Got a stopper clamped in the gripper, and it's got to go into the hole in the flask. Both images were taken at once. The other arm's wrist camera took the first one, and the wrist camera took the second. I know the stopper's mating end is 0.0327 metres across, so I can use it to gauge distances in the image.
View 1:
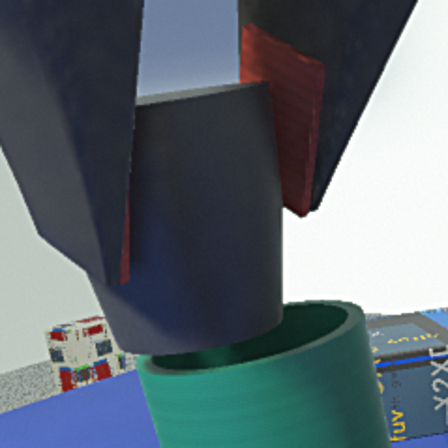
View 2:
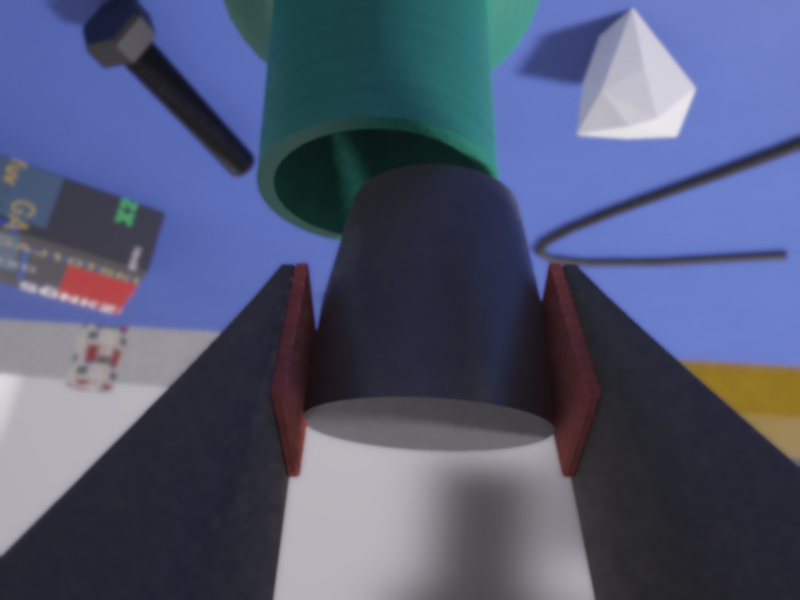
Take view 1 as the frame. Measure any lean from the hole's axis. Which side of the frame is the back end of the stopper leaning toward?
Right
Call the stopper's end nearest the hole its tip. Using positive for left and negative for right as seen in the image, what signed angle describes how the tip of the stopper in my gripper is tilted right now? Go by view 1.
3.8°
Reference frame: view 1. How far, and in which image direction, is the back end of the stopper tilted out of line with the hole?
3.8° to the right
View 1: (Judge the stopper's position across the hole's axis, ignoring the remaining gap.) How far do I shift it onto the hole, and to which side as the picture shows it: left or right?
8 mm to the right
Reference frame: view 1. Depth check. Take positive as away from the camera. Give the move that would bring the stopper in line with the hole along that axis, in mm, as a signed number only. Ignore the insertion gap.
+5
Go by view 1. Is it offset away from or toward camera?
Toward
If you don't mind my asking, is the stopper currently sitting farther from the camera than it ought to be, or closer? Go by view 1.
closer
